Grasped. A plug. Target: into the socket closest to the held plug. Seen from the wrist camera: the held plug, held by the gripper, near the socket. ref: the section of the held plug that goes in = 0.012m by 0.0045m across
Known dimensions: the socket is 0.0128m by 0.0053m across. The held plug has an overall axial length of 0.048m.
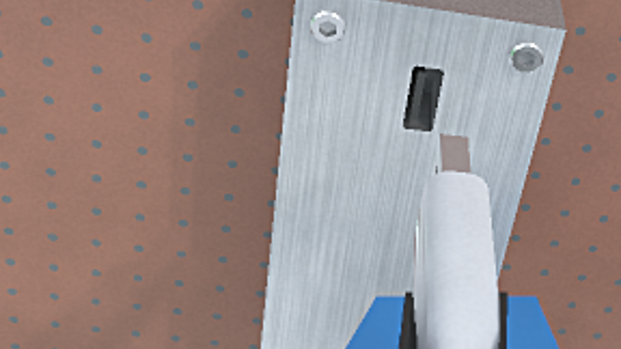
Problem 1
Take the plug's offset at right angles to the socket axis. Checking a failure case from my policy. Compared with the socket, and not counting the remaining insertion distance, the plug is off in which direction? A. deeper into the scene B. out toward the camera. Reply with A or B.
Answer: B

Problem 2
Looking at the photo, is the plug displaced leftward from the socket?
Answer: No

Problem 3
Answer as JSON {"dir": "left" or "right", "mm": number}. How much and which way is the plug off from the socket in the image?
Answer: {"dir": "right", "mm": 3.8}
